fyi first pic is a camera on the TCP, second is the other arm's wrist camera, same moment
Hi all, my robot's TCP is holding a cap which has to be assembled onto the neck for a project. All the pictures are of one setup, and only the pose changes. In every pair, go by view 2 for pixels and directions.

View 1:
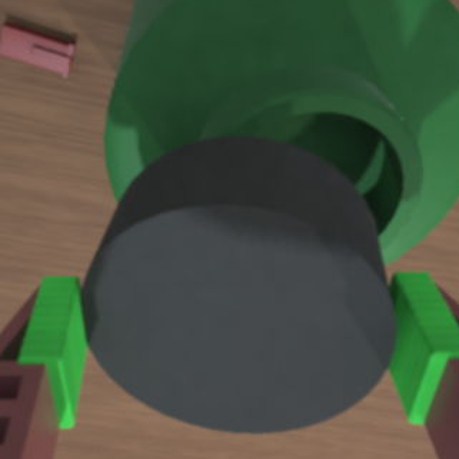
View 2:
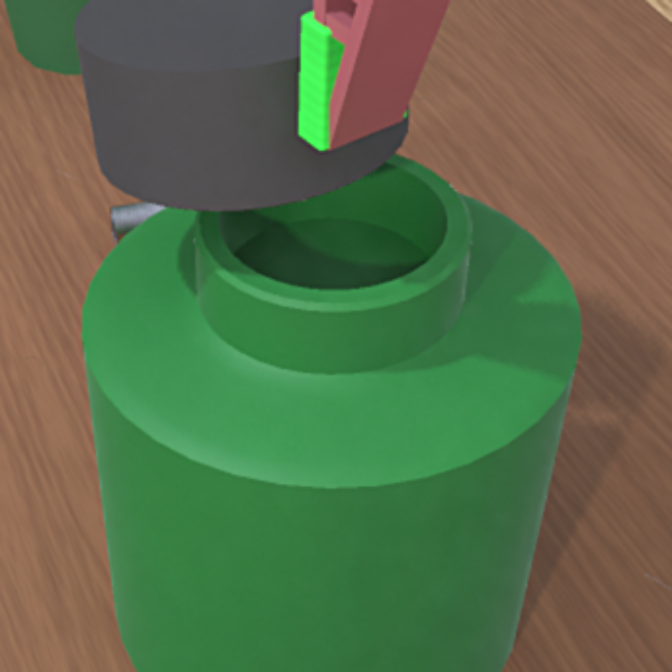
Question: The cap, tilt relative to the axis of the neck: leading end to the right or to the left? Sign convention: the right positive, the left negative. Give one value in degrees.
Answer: +6
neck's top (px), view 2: (332, 218)
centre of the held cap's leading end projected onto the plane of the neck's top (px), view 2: (251, 190)

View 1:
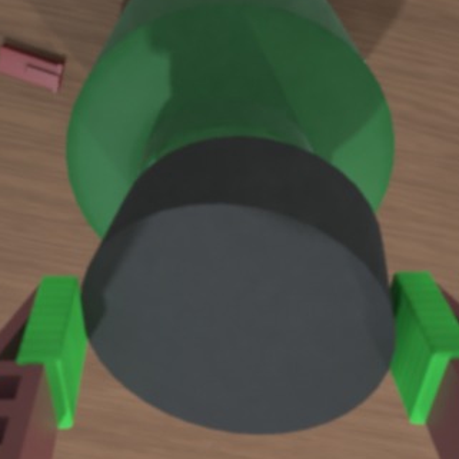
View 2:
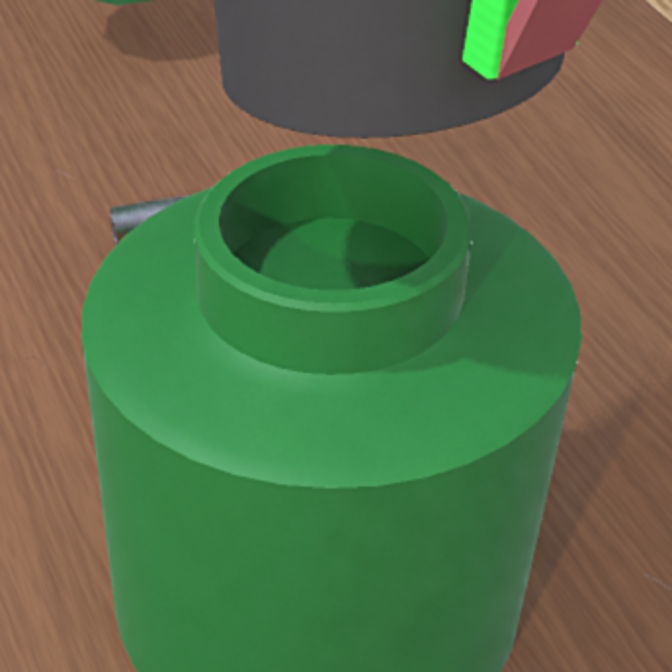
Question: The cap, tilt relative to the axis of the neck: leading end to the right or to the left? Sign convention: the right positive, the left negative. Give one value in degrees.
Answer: +5
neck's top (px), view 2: (332, 218)
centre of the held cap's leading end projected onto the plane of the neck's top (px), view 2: (378, 211)

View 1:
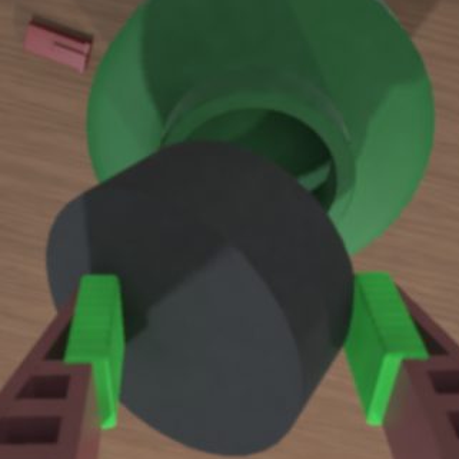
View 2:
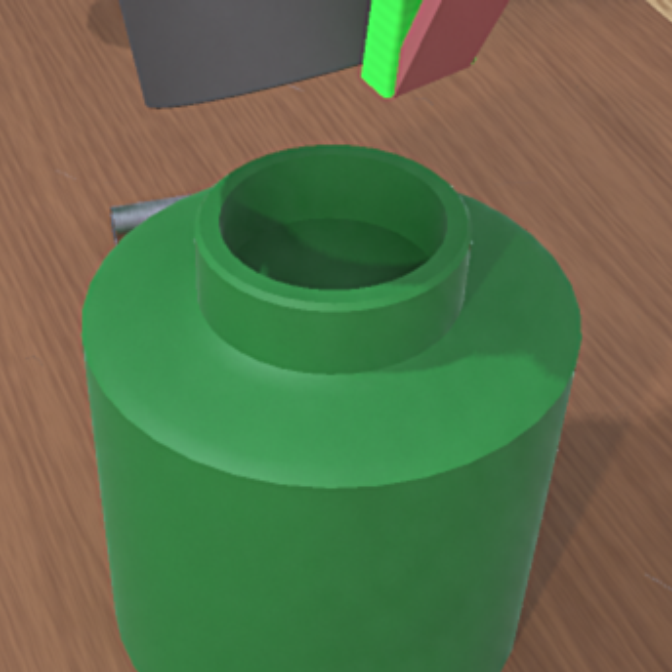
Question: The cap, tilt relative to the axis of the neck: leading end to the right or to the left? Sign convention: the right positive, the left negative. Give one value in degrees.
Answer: +14
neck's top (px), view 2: (332, 218)
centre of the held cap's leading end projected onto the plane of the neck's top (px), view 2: (303, 211)
